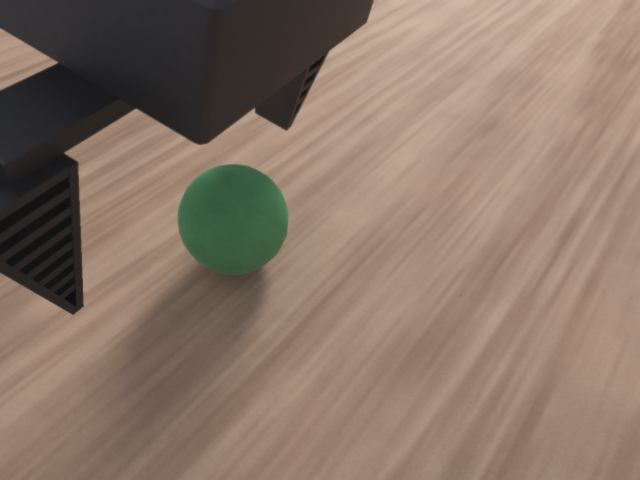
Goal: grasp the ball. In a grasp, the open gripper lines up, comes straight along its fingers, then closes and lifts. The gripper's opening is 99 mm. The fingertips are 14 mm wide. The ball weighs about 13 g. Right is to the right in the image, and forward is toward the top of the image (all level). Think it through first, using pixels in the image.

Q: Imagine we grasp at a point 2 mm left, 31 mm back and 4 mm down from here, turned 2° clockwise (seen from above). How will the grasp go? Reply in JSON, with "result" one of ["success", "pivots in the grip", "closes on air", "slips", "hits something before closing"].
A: Open fingertips: (5, 403) and (261, 180)
Their height above the table: 19 mm
Way in: clear.
The fingers overlap it by 16 mm from their tips.
Width at the pads: 33 mm
Once gripped, the pads press on it about 10° from head-on.
Weight: about 13 g
Center of mass: (234, 219)
The pads can hold that.
Answer: {"result": "success"}
